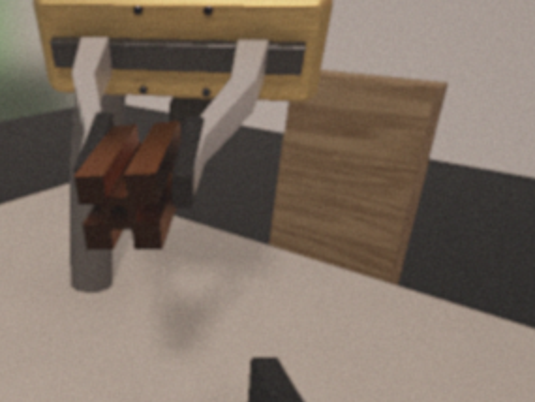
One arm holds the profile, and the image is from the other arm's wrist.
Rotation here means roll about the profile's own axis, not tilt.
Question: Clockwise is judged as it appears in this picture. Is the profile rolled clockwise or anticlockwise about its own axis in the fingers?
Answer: Anticlockwise
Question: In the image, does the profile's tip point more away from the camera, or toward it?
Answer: Toward
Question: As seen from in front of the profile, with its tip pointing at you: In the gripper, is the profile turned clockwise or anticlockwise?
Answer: Anticlockwise
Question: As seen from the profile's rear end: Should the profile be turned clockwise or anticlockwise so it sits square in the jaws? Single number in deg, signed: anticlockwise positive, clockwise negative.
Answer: 6.6
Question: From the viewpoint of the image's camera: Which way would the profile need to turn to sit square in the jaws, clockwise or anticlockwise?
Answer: Clockwise
